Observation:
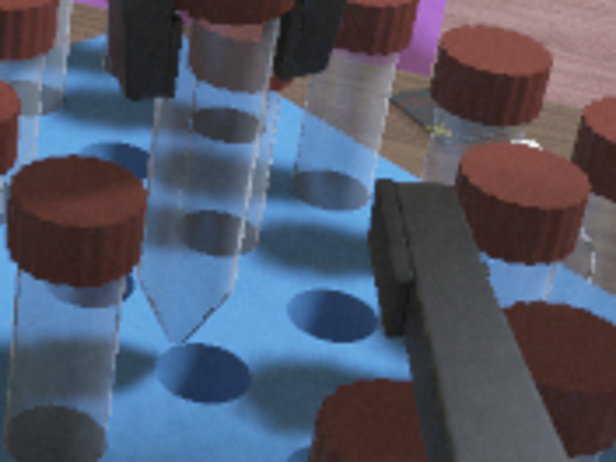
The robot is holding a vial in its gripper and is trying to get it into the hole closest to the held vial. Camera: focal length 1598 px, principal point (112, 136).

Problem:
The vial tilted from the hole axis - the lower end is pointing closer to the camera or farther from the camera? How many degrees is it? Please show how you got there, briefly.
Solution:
Lower end at (177, 335)
50 mm back along its center line: (205, 137)
If it were straight, that would be at (208, 104)
The difference has a component of 27.7 px closer to the camera
At about 2.75 px/mm, that's 27.7 / 2.75 = 10.1 mm
Its upper end leans asin(10.1 / 50) = 12° that way, so its lower end points farther from the camera
=> farther, 12°

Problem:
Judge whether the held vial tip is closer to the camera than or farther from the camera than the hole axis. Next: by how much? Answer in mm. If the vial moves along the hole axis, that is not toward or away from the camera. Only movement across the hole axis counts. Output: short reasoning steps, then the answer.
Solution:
Lower end at (177, 335), hole at (203, 372)
Gap along the axis ≈ 6.1 mm
Pushed straight in, it lands at (173, 360)
Its miss has a component of 7.7 px farther from the camera
Scale that way ≈ 3.18 px/mm
Offset = 7.7 / 3.18 = 2.4 mm
=> farther, 2.4 mm
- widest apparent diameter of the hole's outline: 97 px
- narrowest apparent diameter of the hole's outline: 59 px
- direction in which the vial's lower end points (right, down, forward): [-0.07, 0.75, 0.65]
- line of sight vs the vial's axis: 42°
